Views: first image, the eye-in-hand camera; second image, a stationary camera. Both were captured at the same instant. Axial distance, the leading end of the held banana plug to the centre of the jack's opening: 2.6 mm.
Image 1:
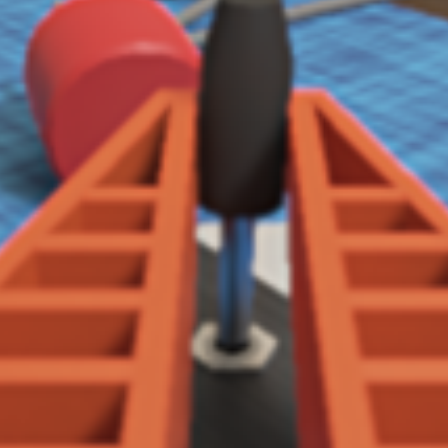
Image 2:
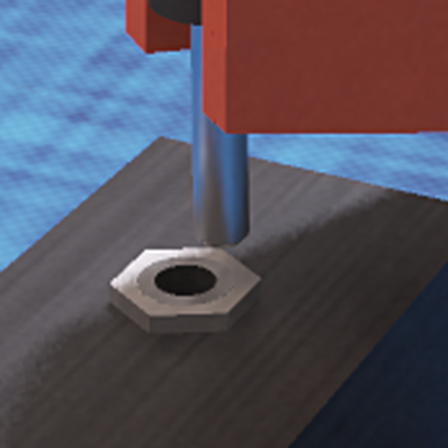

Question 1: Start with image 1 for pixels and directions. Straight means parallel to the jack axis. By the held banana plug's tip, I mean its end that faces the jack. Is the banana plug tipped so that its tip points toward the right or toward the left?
Its tip points toward the left.
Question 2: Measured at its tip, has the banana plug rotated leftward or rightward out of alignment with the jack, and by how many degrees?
Leftward, 2°
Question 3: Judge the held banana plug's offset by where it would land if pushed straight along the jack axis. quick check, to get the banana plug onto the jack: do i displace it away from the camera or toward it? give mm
away from the camera, 3 mm
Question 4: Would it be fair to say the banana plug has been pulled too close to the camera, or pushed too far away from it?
pulled
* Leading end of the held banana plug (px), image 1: [232, 339]
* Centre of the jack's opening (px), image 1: [232, 344]
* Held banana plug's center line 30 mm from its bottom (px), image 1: [245, 96]
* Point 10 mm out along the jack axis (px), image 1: [232, 270]
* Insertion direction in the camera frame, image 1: [-0.01, 0.91, 0.42]
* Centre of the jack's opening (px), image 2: [185, 280]
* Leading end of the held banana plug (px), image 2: [221, 239]
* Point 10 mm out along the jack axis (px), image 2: [185, 150]
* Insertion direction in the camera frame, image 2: [-0.01, 0.97, 0.23]
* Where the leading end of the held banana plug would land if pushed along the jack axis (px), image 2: [221, 272]
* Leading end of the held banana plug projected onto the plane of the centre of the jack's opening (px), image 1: [231, 358]
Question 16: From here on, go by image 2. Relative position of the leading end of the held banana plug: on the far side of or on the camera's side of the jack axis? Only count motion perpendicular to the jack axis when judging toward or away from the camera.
Far side
